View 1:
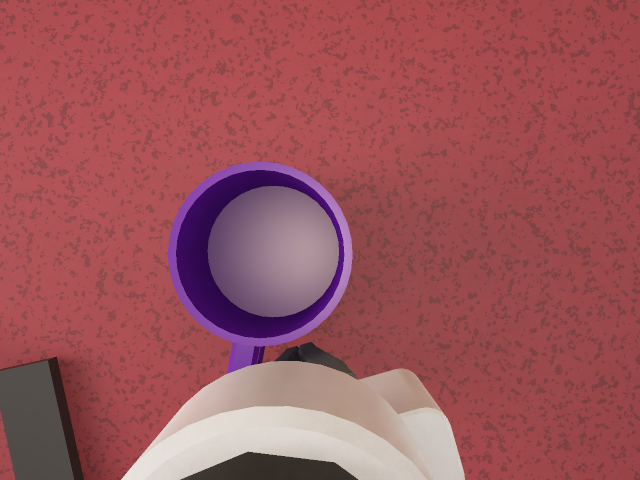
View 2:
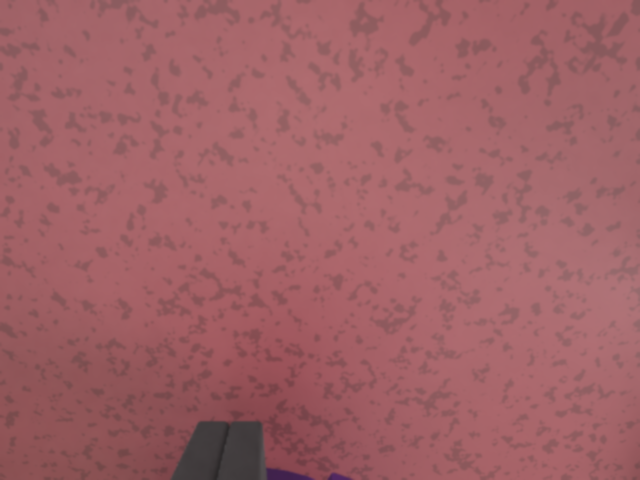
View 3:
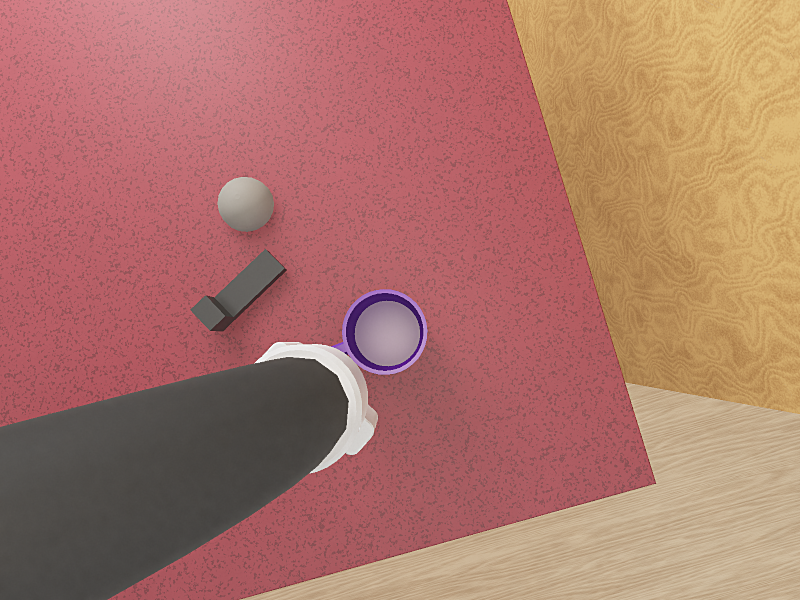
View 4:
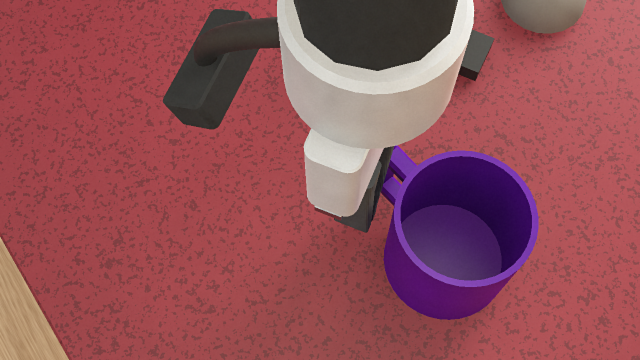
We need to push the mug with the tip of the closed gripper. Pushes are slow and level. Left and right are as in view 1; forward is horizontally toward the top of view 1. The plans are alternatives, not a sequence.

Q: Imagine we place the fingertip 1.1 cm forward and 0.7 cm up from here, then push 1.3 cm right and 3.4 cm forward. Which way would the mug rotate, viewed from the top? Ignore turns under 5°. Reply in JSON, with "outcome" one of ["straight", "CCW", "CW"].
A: {"outcome": "CCW"}

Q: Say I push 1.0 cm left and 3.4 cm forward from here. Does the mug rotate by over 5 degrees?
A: No.

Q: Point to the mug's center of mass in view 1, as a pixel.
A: (266, 264)

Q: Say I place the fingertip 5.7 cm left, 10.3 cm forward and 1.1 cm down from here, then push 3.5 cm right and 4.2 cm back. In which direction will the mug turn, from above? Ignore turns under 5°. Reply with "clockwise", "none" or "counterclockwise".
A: none

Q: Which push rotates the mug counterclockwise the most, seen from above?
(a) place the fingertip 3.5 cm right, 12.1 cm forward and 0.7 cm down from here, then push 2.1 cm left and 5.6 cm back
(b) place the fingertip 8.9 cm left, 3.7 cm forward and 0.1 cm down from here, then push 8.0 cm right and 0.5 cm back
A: (b)
